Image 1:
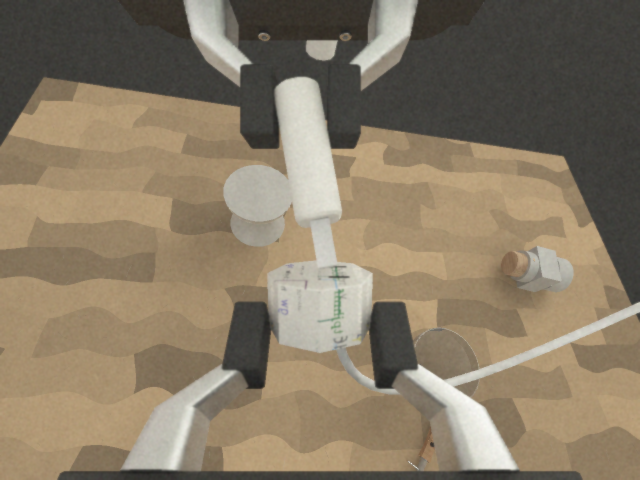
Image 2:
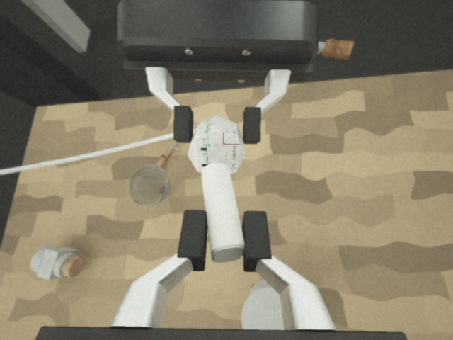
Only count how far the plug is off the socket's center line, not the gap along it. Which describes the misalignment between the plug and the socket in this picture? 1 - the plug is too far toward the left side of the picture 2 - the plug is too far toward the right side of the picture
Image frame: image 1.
1

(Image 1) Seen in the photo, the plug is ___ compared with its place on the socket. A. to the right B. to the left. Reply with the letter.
B

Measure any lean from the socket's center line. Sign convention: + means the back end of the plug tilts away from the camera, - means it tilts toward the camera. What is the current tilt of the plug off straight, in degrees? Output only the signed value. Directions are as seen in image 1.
+16

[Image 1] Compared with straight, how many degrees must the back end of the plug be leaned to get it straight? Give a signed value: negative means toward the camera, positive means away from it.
-16°

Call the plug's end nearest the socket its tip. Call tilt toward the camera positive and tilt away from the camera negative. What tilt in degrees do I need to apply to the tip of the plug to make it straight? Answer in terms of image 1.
-16°

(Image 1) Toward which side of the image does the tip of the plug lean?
Right

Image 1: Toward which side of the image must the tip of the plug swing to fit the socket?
Left

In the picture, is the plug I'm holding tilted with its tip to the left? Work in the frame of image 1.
No

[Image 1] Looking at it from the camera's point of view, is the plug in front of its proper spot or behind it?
front

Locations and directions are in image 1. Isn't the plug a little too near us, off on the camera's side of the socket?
Yes

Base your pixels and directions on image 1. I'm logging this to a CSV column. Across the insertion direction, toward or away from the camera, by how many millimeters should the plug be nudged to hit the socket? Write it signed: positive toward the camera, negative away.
-5
